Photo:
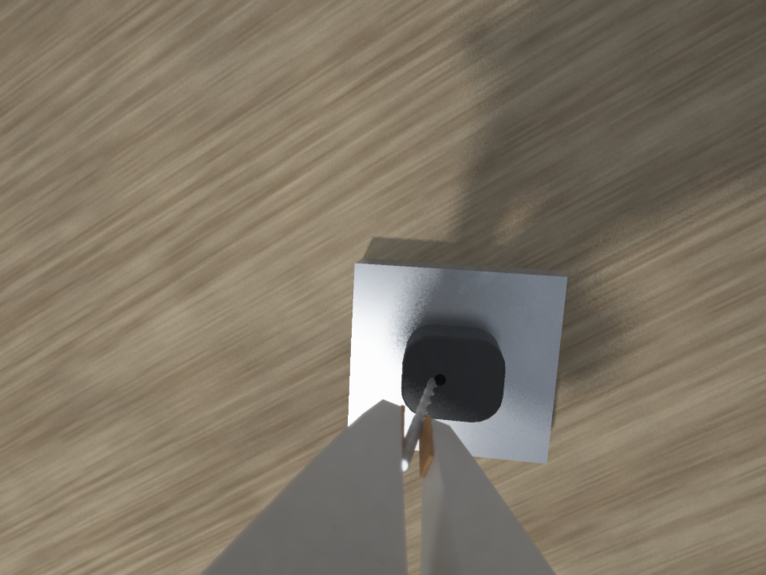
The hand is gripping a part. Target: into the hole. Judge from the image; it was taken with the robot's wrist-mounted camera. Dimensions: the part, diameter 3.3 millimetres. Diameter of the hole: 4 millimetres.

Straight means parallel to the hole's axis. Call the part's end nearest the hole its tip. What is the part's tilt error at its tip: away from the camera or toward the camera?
The tip is off by 2° away from the camera.

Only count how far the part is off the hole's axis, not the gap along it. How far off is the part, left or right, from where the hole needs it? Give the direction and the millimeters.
2 mm left

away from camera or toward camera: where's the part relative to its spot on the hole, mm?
away from camera, 1 mm

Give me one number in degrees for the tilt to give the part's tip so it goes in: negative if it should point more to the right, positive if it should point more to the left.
+5°

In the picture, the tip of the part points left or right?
right
